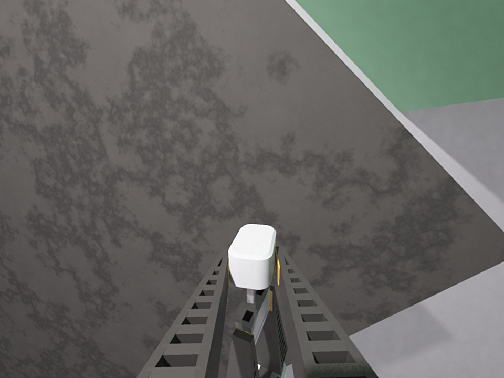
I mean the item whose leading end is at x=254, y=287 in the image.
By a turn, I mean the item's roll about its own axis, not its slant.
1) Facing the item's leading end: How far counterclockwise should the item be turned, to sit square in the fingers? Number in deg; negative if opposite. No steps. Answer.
-11

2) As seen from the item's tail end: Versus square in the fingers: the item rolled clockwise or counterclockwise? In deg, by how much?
11 deg clockwise
